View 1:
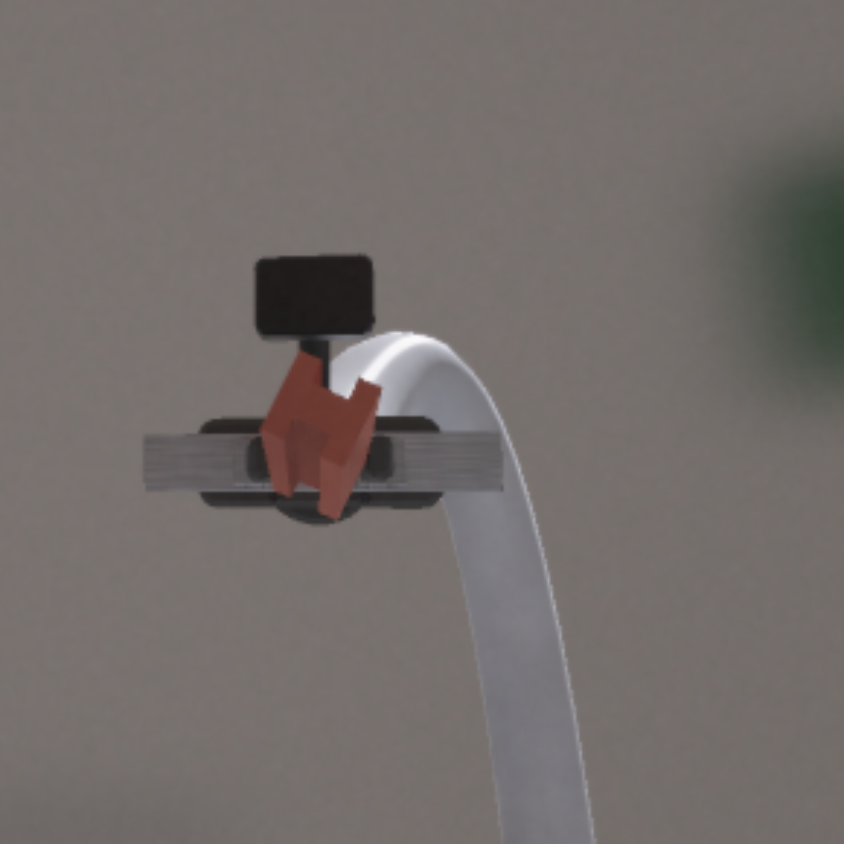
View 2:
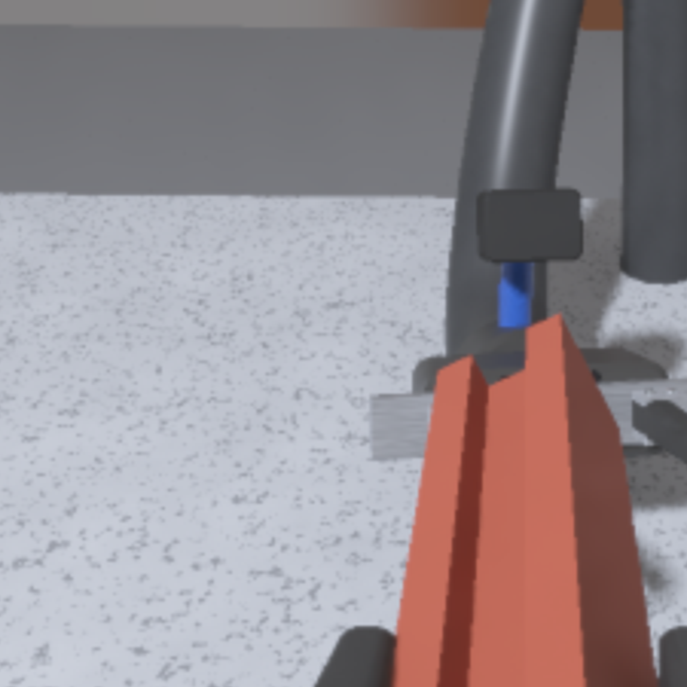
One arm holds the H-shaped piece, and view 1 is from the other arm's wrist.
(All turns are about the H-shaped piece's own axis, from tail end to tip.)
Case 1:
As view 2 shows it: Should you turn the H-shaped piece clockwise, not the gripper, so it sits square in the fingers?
Yes
